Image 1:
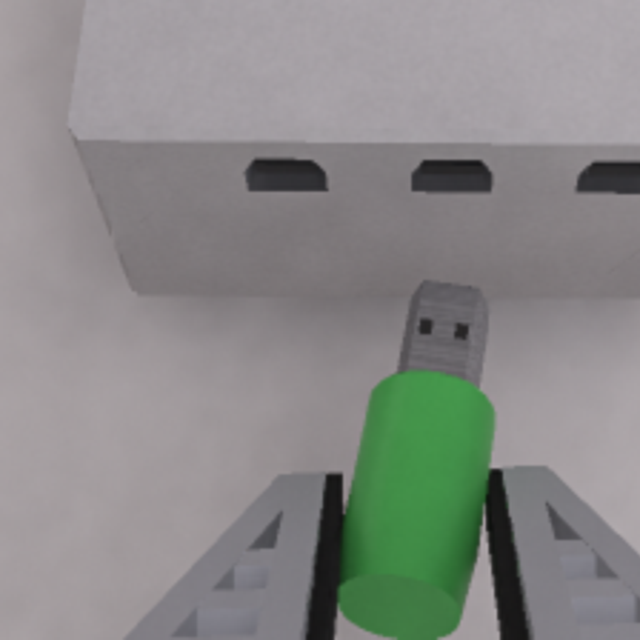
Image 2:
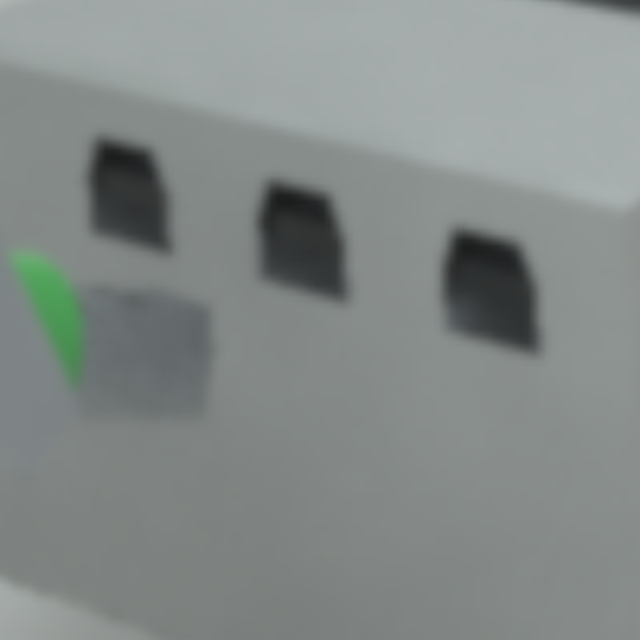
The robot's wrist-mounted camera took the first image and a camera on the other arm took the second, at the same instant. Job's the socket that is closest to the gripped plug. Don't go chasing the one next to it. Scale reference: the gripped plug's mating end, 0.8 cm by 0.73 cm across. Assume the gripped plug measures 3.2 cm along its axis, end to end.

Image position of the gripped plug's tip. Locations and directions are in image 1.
(450, 305)
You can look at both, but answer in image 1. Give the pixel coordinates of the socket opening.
(452, 176)
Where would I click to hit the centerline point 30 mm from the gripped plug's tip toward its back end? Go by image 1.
(402, 584)
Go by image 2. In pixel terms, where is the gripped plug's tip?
(178, 351)
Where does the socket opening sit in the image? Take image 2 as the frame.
(301, 239)
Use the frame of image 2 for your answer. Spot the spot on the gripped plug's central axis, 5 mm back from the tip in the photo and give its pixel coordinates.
(118, 349)
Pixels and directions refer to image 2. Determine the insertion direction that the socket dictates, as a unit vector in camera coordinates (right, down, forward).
[0.66, -0.21, 0.72]
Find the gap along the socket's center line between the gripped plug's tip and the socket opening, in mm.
12.0 mm
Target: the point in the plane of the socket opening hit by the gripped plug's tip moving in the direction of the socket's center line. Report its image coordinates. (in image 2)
(303, 299)
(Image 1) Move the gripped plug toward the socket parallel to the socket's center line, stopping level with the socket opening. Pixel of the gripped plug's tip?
(450, 194)
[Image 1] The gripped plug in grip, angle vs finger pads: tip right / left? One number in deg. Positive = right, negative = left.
10
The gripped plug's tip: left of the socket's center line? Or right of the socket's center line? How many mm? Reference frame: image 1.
left, 0.2 mm
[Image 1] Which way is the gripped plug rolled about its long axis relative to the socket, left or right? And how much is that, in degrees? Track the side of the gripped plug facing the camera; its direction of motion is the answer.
0°
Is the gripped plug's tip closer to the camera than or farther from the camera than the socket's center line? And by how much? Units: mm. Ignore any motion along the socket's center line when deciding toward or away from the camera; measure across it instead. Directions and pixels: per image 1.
farther, 4.4 mm
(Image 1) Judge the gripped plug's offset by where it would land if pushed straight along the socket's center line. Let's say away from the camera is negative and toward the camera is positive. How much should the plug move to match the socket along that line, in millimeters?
+4.4 mm
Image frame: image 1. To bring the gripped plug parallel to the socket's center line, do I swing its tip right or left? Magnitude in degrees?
left, 8°
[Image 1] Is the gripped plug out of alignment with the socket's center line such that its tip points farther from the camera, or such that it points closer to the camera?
farther
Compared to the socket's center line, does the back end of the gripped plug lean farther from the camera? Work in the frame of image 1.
no
